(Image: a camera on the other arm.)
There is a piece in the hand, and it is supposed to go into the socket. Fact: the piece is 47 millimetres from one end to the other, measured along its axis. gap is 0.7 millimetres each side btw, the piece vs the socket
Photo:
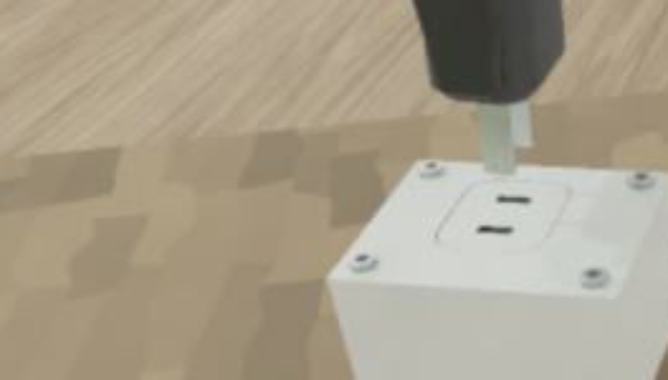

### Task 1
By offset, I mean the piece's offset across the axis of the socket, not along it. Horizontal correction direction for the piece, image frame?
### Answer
left

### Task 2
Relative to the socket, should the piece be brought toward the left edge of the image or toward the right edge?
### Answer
It should be brought toward the left edge.
